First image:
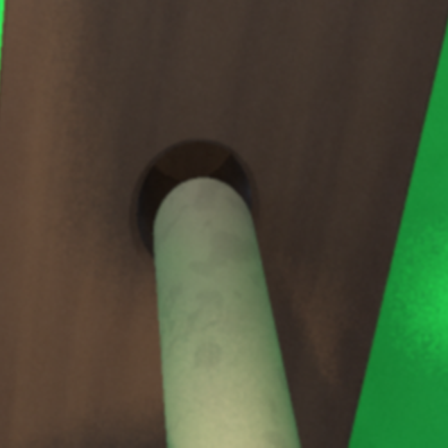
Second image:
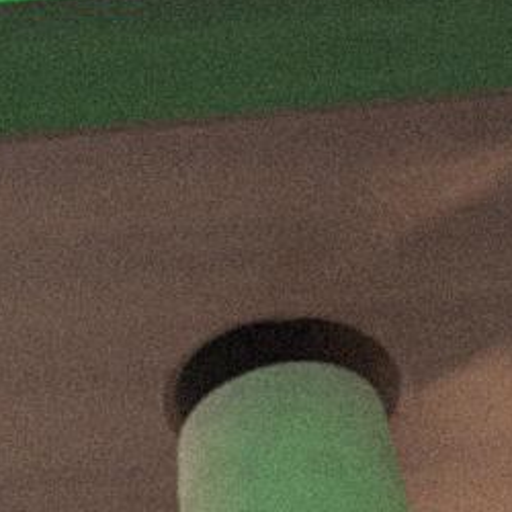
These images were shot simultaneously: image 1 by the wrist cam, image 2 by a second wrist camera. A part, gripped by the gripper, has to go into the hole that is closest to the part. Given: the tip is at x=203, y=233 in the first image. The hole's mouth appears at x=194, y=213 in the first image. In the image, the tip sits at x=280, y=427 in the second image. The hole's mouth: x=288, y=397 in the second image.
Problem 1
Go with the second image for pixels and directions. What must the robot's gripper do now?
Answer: Tilt the part's back end 2 degrees left and 4 degrees farther from the camera, pivoting on its tip. Twist it 12 degrees clockwise, as seen from its back end. Shift the part 0.8 mm right and 0.8 mm farther from the camera. Then push it straight in.
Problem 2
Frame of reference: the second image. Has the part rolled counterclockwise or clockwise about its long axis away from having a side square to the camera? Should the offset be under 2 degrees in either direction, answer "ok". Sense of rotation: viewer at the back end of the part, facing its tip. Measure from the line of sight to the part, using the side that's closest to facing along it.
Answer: counterclockwise
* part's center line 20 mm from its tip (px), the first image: x=221, y=360
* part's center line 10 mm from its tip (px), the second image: x=290, y=502
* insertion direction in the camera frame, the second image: [0.02, -0.33, 0.94]
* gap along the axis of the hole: 5.1 mm
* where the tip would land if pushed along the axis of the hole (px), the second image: x=277, y=389
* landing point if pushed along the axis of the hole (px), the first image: x=202, y=208
